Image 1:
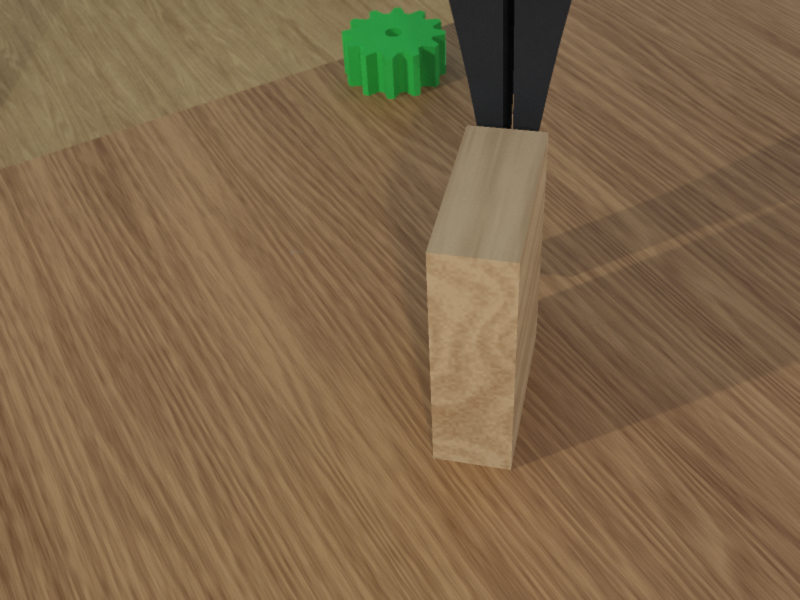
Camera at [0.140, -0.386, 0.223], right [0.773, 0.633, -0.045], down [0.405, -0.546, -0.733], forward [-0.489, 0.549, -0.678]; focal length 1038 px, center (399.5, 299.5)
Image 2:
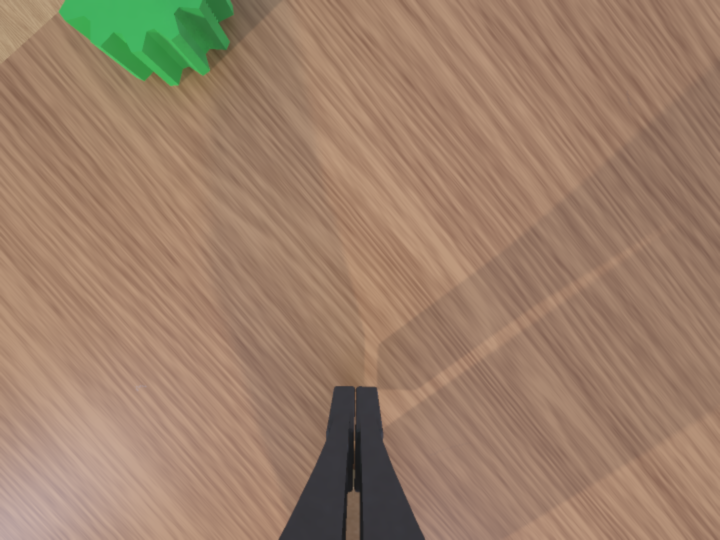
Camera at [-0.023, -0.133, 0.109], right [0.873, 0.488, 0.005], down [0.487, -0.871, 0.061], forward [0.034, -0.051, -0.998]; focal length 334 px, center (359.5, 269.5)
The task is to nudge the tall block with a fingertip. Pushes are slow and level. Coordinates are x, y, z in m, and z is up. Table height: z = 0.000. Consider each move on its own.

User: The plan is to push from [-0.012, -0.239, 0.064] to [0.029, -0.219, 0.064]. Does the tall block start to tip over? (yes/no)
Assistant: yes

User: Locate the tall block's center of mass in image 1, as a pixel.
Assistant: [489, 300]

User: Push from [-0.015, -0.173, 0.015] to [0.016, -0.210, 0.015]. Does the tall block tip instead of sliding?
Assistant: No.

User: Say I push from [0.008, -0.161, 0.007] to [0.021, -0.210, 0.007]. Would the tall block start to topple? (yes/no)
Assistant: no

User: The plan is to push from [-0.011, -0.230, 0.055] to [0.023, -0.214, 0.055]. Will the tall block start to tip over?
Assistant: Yes

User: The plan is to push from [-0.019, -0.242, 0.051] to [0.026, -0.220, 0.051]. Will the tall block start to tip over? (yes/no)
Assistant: yes

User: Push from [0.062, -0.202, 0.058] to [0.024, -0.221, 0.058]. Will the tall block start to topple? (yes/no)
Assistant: yes
